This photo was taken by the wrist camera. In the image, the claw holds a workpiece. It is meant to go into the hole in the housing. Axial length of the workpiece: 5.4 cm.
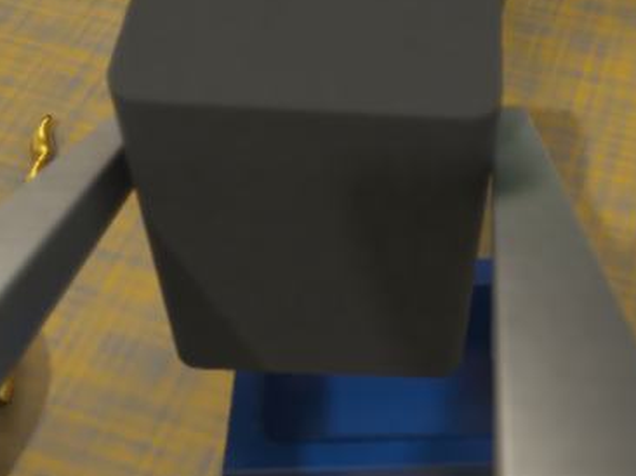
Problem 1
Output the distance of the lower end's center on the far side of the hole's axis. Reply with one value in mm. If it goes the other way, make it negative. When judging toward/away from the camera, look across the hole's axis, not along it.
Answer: 4.2
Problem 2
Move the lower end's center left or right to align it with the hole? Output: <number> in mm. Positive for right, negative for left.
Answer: 8.8
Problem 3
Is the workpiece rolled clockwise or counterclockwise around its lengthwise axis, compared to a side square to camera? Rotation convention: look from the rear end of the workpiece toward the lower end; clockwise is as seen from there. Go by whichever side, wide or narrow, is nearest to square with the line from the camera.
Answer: clockwise
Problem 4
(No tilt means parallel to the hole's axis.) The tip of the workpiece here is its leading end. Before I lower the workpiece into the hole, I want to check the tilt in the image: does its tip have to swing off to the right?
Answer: Yes
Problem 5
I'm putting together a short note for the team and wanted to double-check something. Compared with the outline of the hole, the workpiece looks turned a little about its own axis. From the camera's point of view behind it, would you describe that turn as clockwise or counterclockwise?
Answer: Clockwise
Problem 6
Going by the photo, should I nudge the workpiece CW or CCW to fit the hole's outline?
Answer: Nudge it 3° CCW.
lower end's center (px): [326, 295]
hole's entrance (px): [399, 355]
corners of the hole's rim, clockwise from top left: [273, 287], [525, 280], [537, 430], [257, 439]
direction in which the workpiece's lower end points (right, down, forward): [-0.09, 0.69, 0.71]
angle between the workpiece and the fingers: 62°
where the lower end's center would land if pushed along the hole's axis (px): [333, 338]
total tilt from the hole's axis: 4°
